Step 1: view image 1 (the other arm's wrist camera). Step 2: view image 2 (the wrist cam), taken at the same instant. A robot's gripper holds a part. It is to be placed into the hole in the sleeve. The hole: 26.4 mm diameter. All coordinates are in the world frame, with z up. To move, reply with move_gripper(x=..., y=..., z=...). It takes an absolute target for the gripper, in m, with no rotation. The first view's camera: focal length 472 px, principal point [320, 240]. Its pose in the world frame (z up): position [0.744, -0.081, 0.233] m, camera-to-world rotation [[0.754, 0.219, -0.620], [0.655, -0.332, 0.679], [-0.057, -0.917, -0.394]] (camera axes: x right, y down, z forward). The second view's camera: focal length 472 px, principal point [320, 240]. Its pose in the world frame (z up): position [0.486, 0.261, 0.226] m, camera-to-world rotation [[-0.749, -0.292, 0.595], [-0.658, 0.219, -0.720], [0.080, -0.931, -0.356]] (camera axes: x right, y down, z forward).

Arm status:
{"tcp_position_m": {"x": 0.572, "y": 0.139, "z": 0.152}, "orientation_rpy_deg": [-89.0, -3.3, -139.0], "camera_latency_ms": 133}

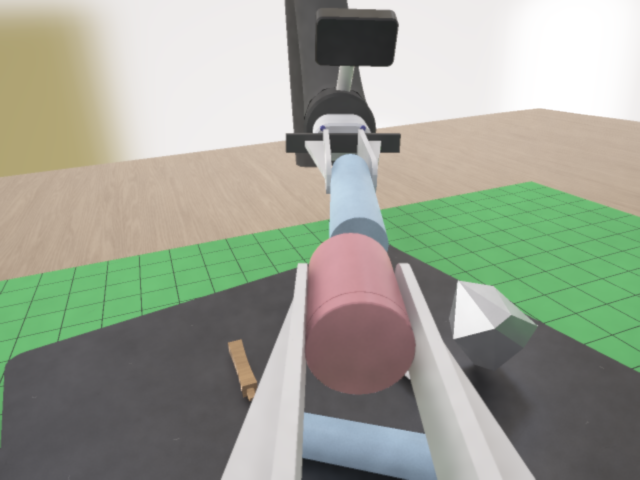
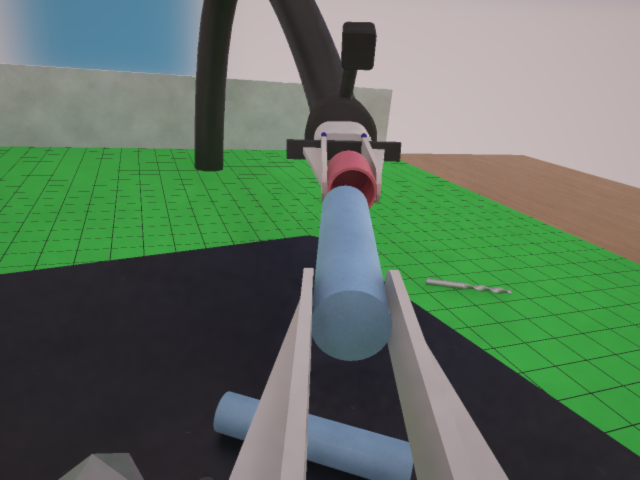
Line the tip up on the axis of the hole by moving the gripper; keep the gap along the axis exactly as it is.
move_gripper(x=0.568, y=0.135, z=0.154)
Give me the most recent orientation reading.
[-89.0, -3.3, -139.0]
